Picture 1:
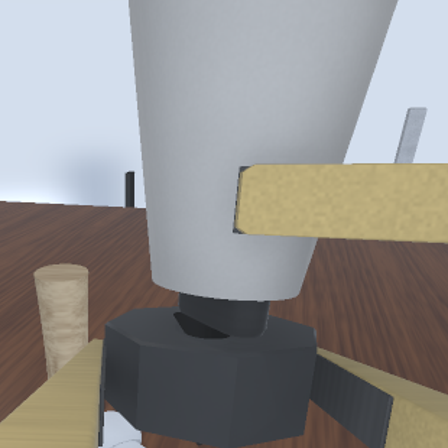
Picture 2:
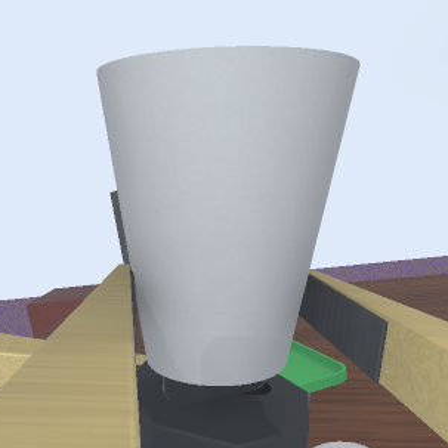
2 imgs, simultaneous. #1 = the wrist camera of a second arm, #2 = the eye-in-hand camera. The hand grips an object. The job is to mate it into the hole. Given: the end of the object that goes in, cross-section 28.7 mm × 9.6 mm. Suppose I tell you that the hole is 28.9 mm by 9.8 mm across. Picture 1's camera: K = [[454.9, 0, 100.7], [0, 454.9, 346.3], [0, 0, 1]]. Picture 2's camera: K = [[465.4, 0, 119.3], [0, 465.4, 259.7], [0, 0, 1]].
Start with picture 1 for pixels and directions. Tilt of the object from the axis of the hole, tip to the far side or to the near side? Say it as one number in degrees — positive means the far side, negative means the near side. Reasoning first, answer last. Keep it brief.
If it were straight, the object would be seen about 78° from end-on
It's seen about 76° from end-on
Its tail end leans 78 - 76 = 2° to the near side, so its tip points to the far side
=> 2
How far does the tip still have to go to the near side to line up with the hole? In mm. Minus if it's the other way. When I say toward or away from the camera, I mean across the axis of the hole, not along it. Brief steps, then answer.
Picture 1: tip at (217, 320), hole at (199, 323)
Picture 2: tip at (214, 388), hole at (216, 384)
Let g be the gap along the axis, d the offset away from picture 1's camera, and s the offset to the right in picture 1
s ≈ 4.2 mm
In picture 1 it looks 0.9 mm out along the axis: 0.98 g + 0.21 d = 0.9
In picture 2 it looks -0.2 mm across the axis (right is positive): 1.0 d + 0.01 s = -0.2
Solving: g = 1.0 mm, d = -0.2 mm
=> -0.2
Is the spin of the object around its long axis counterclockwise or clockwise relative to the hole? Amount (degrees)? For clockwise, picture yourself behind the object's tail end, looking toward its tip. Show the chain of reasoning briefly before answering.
Across its tip, its midline runs from (200, 322) to (234, 319)
Matched to the hole, that would run from (198, 320) to (236, 321)
So it's rolled about 20° counterclockwise
=> counterclockwise, 20°
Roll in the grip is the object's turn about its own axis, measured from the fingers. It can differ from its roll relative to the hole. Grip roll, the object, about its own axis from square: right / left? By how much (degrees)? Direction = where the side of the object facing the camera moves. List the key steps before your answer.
Across its tip, its midline runs from (200, 322) to (234, 319)
Square in the fingers, that would run from (198, 320) to (236, 321)
So it's rolled about 20° right
=> right, 20°
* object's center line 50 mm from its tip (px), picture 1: (243, 79)
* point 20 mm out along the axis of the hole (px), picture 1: (206, 237)
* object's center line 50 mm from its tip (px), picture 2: (221, 192)
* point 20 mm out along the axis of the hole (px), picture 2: (221, 313)
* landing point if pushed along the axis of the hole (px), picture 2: (214, 392)
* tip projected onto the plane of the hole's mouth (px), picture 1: (217, 325)
